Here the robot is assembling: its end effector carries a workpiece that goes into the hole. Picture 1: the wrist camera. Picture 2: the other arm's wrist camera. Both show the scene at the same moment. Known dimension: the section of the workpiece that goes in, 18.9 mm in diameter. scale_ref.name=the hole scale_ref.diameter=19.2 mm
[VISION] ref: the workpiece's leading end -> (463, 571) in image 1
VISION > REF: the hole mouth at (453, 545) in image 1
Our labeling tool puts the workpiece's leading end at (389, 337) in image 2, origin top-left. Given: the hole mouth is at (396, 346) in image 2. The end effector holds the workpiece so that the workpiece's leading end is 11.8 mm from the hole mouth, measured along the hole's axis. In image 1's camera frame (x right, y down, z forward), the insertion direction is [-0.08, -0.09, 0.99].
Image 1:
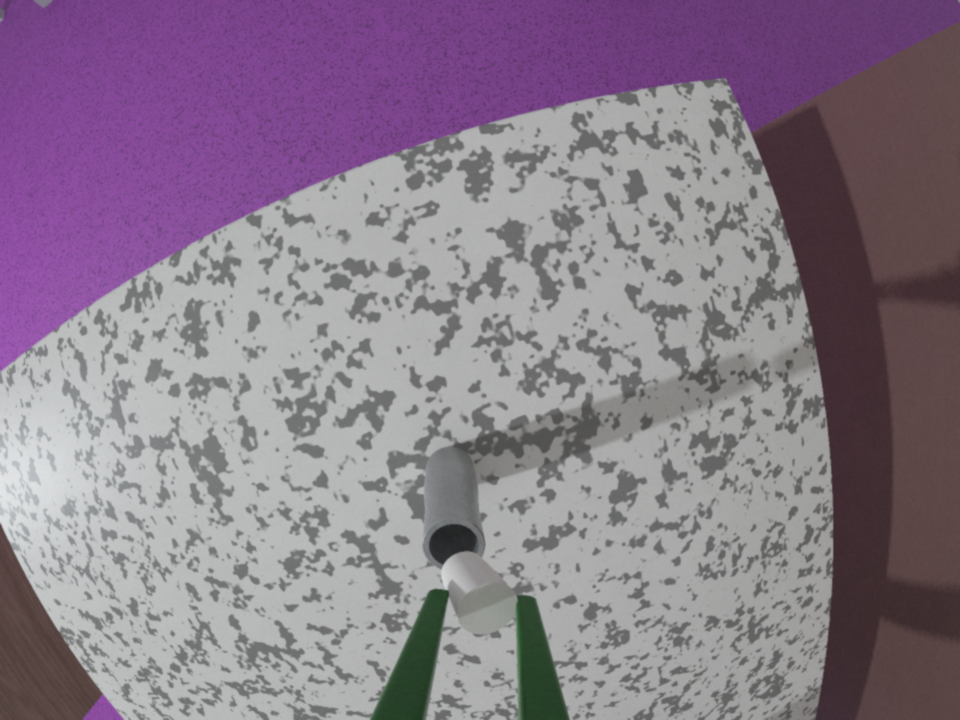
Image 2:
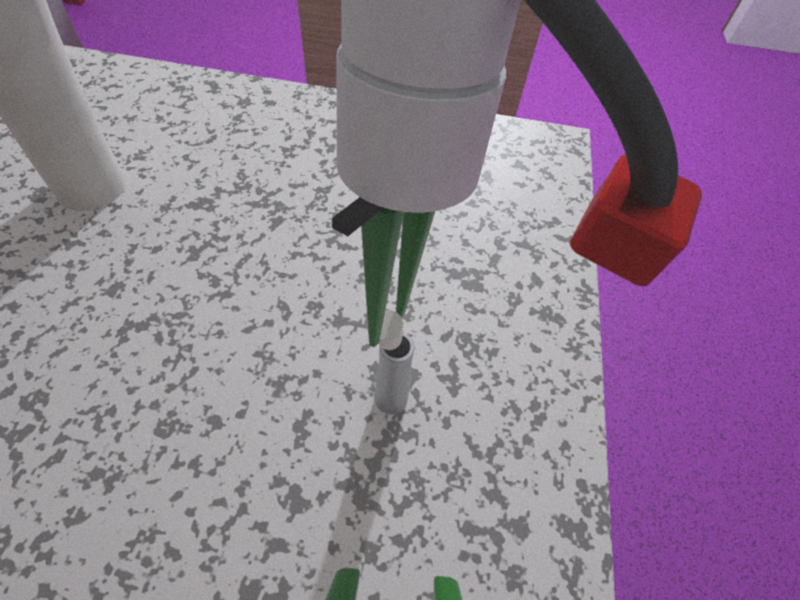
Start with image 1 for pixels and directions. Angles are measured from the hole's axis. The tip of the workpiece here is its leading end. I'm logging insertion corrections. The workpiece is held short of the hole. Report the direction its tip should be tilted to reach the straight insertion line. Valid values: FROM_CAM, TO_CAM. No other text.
TO_CAM

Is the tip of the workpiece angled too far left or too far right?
Too far left

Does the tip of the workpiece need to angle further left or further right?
Further right

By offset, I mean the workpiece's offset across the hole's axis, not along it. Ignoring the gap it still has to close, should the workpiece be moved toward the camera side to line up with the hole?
Yes

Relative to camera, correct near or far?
Near
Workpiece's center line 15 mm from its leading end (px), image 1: (476, 591)
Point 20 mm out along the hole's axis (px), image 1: (455, 572)
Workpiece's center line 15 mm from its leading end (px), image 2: (388, 330)
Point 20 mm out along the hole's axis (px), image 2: (398, 331)
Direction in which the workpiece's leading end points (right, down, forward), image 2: [0.04, 0.36, 0.93]
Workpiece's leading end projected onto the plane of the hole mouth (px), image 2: (388, 346)
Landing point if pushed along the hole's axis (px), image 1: (462, 556)

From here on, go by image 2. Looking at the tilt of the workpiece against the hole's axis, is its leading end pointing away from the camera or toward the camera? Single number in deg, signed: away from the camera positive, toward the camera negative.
14

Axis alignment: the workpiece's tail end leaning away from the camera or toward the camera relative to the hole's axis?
Toward

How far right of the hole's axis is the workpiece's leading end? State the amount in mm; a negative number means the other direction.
-6
